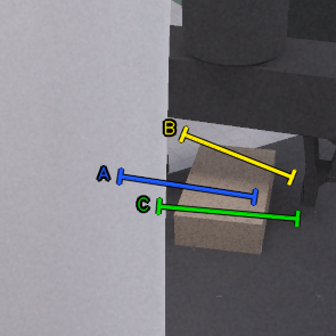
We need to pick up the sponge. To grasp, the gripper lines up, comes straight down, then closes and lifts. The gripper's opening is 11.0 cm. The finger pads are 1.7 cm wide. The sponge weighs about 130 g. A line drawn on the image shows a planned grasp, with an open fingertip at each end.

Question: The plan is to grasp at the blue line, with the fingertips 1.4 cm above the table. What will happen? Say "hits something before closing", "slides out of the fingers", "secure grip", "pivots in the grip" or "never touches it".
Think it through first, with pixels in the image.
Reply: Open fingertips: (120, 176) and (254, 197)
Way in: a finger hits the sponge at (258, 178).
Answer: hits something before closing
